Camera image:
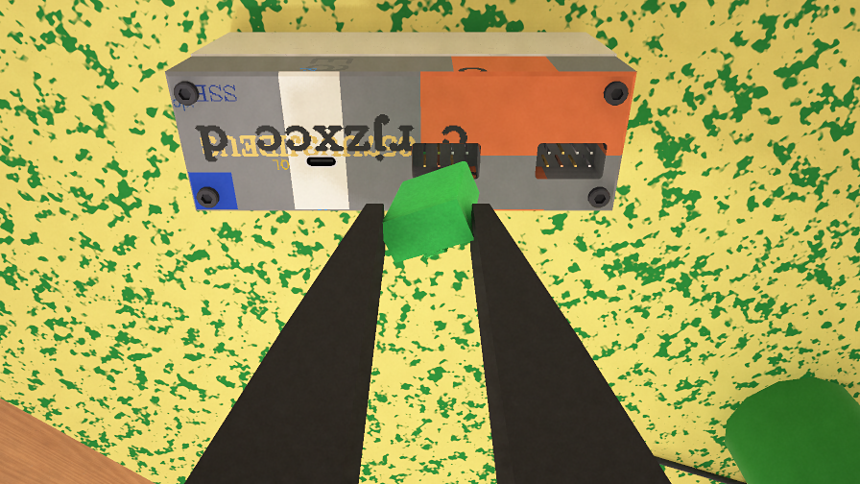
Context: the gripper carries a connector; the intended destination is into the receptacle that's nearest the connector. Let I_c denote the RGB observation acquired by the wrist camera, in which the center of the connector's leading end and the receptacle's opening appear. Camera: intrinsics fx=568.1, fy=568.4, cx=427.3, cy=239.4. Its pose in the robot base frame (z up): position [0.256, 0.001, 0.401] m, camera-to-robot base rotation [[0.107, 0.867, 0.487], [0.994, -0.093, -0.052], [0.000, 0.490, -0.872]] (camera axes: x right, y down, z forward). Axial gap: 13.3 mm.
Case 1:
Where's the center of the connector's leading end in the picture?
(440, 188)
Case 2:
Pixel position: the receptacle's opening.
(445, 161)
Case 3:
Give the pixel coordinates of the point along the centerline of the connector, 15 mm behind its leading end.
(431, 212)
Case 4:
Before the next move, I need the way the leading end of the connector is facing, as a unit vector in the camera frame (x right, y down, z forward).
[0.17, -0.49, 0.86]
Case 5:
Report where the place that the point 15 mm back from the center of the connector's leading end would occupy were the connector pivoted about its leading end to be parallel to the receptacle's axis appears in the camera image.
(441, 212)
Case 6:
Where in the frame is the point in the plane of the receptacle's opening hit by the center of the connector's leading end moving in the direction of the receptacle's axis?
(439, 170)
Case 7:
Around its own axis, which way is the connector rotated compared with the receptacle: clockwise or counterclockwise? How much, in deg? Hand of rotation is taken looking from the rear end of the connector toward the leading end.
Counterclockwise, 23 deg
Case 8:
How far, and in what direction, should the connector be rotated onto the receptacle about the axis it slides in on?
23 degrees clockwise
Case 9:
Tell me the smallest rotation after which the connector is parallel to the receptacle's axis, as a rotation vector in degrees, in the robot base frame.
[-10, 1, 0]
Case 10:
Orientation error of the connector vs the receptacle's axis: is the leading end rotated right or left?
Right
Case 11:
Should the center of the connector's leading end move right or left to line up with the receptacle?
Right
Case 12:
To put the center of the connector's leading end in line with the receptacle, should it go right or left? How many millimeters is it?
Right, 2.1 mm
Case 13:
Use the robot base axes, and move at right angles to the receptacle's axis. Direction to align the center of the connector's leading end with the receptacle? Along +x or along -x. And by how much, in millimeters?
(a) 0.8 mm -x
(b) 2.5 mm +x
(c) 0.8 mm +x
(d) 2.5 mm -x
d
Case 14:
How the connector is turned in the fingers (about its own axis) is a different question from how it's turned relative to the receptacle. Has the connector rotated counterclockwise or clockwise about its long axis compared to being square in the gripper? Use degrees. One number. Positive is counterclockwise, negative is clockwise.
23
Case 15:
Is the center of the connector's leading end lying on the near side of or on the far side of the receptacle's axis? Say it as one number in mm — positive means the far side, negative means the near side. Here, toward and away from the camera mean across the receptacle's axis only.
2.6
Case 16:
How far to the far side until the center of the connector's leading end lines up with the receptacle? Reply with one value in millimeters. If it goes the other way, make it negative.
-2.6
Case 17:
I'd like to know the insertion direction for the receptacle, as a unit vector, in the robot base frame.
[0.00, 0.00, -1.00]
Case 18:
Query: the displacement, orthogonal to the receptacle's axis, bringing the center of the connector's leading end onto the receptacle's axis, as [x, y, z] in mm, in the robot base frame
[-2.5, 2.2, 0.0]
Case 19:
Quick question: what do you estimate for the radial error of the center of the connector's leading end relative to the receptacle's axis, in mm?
3.3 mm
